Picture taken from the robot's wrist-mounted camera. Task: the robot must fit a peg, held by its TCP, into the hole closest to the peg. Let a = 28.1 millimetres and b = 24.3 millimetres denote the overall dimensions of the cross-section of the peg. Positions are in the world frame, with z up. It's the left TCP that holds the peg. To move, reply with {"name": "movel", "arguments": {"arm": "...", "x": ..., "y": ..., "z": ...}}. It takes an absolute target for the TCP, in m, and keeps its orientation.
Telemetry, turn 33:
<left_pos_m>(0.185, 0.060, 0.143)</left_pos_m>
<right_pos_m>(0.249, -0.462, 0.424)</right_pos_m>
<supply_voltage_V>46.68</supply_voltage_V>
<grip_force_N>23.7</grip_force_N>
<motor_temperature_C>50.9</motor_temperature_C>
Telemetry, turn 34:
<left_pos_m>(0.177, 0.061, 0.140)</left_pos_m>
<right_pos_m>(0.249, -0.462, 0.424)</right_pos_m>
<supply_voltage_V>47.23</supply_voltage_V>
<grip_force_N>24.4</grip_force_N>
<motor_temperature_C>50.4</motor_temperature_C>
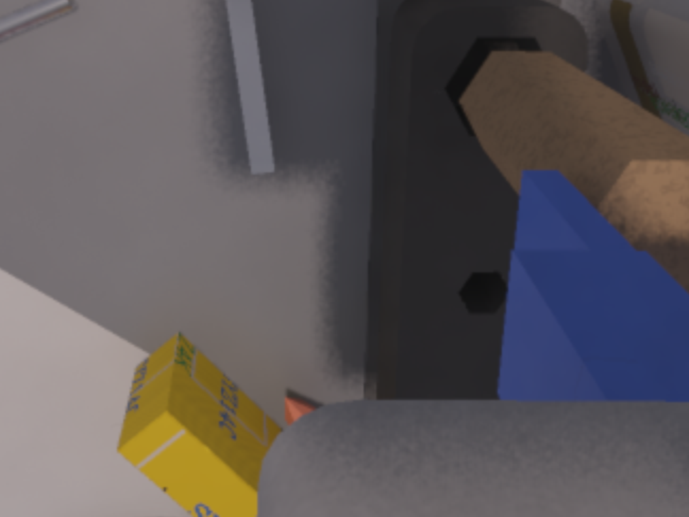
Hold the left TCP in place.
{"name": "movel", "arguments": {"arm": "left", "x": 0.177, "y": 0.061, "z": 0.140}}
